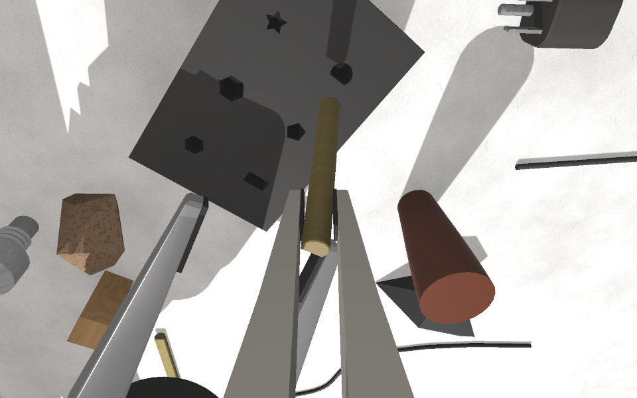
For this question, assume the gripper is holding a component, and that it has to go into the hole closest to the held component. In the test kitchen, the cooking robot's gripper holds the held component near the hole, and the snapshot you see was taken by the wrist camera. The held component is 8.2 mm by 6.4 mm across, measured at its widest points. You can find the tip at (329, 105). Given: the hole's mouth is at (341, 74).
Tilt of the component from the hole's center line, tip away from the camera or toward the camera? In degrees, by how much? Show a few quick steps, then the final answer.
Tip at (329, 105)
50 mm back along its center line: (320, 197)
If it were straight, that would be at (342, 168)
The difference has a component of 25.1 px away from the camera
At about 2.81 px/mm, that's 25.1 / 2.81 = 8.9 mm
Its back end leans asin(8.9 / 50) = 10° that way, so its tip points toward the camera
=> toward, 10 degrees
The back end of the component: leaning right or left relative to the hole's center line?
left
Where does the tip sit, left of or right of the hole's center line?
left
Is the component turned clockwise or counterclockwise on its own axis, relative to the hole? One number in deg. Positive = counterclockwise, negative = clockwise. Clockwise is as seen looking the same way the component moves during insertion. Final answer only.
8
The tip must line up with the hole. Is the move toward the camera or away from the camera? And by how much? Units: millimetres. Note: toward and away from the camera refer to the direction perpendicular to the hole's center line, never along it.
toward, 6.3 mm
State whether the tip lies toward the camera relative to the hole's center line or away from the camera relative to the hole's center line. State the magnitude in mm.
away, 6.3 mm
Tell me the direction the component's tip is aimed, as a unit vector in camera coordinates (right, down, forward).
[0.08, -0.73, 0.68]
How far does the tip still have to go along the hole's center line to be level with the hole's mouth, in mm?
13.2 mm
